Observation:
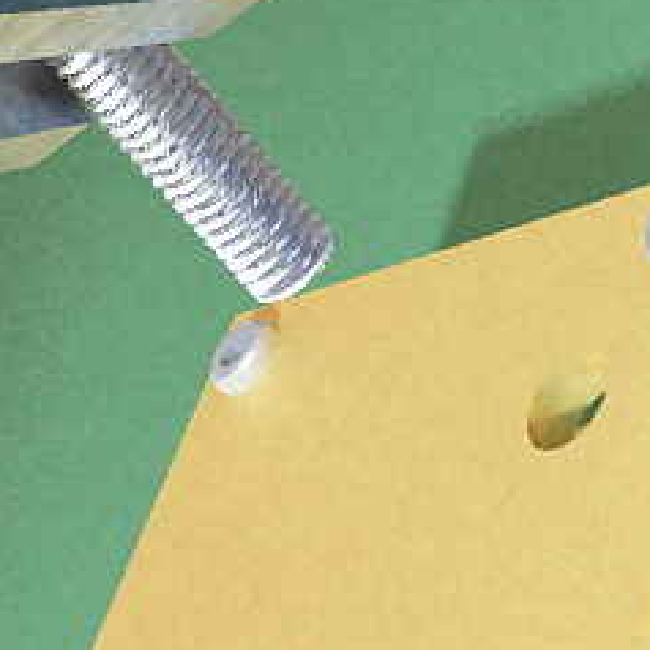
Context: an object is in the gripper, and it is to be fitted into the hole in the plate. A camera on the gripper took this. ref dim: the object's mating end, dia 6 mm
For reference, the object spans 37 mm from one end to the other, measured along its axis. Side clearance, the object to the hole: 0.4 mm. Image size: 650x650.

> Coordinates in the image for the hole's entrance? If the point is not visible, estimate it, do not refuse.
(567, 400)
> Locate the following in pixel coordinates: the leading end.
(295, 266)
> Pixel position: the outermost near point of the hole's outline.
(593, 419)
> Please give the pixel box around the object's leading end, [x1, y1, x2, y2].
[254, 229, 335, 305]
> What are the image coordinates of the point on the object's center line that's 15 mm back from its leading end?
(134, 81)
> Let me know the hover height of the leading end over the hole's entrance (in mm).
21.0 mm
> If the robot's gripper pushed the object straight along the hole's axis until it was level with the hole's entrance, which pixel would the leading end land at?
(543, 456)
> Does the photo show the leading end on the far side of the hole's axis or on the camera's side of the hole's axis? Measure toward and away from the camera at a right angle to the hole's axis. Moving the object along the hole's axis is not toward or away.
Camera's side
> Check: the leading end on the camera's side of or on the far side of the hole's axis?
Camera's side
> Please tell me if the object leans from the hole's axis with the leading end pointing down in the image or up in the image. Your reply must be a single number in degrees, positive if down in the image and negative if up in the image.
10
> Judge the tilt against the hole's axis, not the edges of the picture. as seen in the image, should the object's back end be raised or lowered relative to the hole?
it should be lowered.
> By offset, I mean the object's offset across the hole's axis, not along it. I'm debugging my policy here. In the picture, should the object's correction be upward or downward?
Upward
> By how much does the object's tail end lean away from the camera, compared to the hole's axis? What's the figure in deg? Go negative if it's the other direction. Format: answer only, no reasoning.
-1
